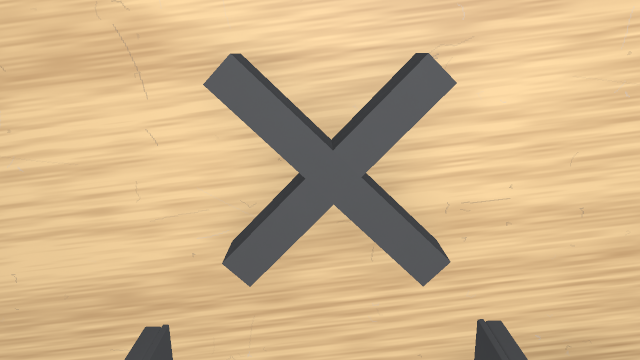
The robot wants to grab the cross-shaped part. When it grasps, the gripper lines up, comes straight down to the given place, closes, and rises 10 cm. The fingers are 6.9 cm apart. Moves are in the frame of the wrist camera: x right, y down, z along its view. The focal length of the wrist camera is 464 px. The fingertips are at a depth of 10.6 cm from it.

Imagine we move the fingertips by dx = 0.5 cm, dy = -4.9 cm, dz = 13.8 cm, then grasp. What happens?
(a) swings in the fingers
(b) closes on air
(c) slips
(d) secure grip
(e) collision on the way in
d

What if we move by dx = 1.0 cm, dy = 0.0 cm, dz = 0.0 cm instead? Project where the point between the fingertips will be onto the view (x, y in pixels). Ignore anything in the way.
(366, 354)

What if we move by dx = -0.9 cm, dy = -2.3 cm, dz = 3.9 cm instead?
(292, 232)

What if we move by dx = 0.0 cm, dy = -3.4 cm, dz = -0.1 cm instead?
(323, 206)

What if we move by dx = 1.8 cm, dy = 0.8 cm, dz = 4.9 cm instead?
(377, 323)

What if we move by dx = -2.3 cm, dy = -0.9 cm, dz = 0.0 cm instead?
(221, 314)

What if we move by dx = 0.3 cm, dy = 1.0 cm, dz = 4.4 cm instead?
(332, 334)

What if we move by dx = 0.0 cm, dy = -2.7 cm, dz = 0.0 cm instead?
(323, 236)
